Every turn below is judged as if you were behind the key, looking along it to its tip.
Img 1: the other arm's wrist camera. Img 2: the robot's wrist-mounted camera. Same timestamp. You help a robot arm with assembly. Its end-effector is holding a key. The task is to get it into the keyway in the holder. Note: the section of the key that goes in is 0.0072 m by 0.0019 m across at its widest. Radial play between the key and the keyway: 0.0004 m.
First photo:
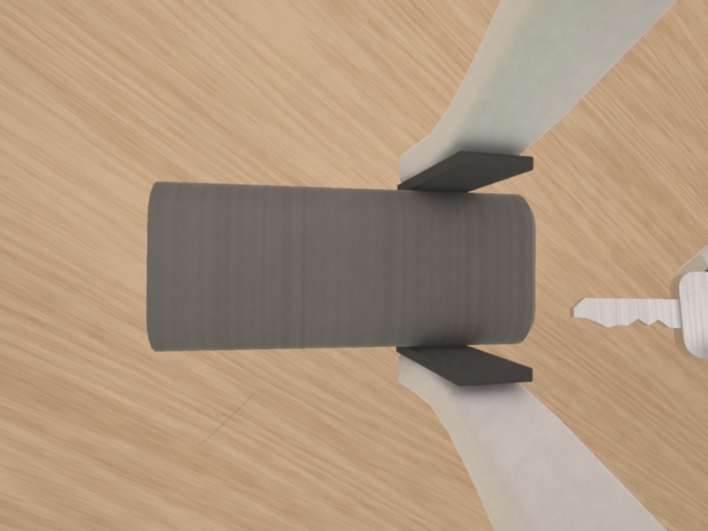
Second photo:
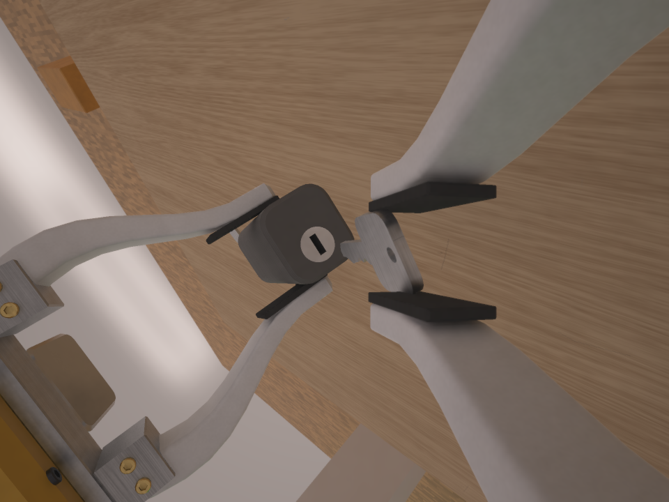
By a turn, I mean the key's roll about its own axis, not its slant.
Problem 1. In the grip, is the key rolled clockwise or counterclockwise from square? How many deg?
Counterclockwise, 26 deg
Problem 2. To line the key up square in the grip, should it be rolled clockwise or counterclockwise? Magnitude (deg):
Clockwise, 26 deg
